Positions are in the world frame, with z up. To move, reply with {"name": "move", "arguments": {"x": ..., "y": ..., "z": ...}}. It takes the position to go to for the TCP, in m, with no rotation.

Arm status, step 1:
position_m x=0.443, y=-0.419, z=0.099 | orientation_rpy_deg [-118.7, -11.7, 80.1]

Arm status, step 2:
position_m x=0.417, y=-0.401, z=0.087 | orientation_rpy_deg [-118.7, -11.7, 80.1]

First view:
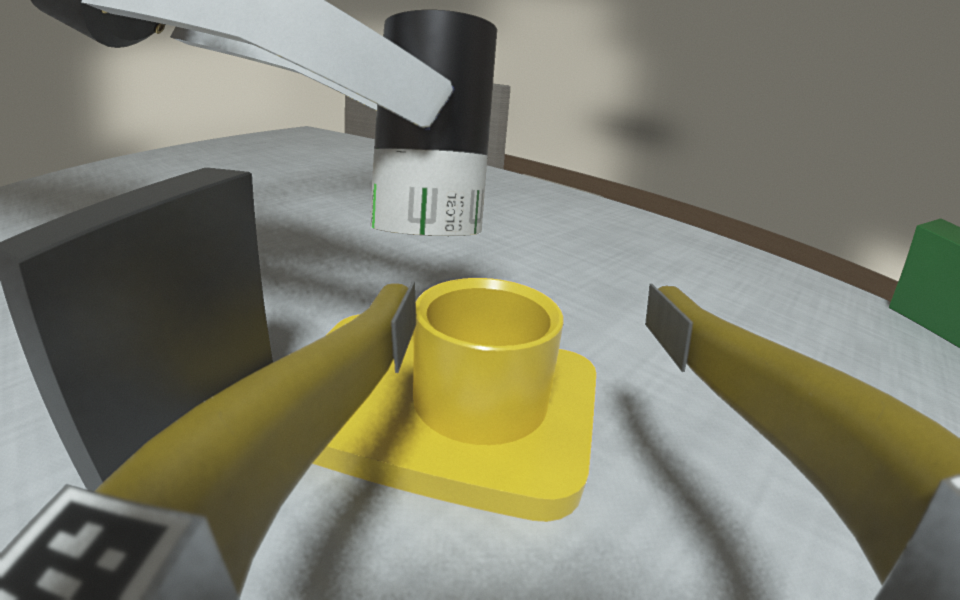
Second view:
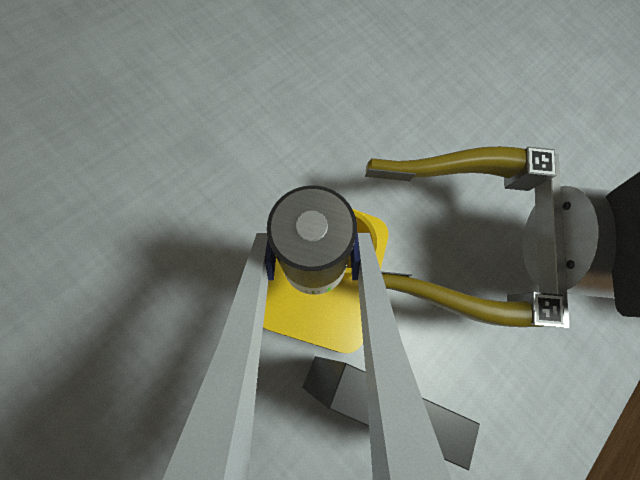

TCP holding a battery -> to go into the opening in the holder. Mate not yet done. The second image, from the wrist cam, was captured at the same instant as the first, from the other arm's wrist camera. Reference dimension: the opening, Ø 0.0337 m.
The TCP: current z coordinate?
0.087 m
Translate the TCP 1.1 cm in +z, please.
{"name": "move", "arguments": {"x": 0.417, "y": -0.401, "z": 0.098}}
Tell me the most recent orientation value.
[-118.7, -11.7, 80.1]
